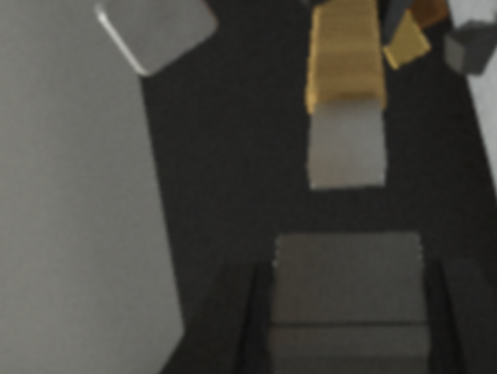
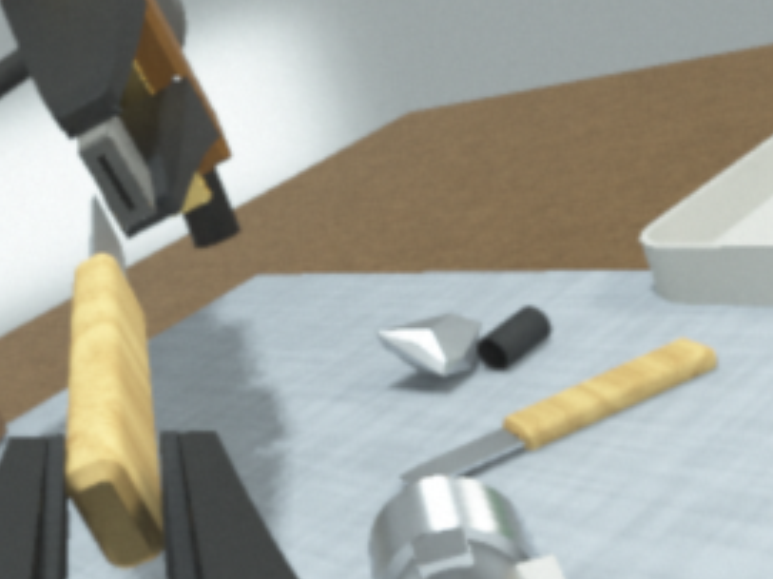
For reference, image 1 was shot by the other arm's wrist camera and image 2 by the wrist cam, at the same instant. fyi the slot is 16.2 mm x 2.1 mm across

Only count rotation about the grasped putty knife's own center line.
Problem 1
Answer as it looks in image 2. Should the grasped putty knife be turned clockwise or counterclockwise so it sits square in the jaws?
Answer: clockwise

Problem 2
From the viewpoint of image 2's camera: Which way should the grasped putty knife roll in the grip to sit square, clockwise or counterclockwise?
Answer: clockwise

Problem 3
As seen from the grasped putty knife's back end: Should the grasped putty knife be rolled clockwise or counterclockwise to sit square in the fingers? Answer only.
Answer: clockwise

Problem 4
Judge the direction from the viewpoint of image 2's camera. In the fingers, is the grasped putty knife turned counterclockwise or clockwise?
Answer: counterclockwise
